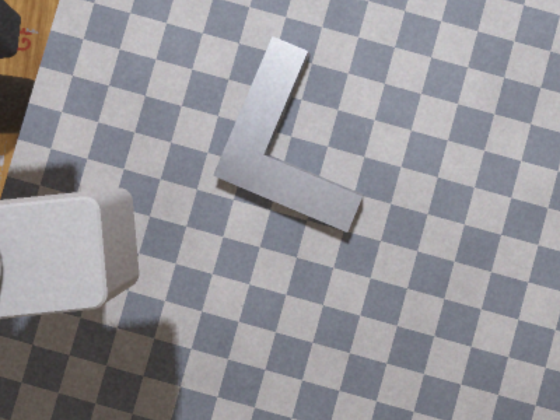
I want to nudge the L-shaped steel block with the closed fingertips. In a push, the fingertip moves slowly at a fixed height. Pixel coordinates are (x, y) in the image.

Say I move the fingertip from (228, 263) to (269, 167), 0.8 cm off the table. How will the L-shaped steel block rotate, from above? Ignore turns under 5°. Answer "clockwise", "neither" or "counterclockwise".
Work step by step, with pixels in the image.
In the image, it goes mostly up.
The center of mass is at (280, 146).
The push's line passes through the center of mass.
Pushing up, through the center of mass, slides it with almost no turn.
Answer: neither
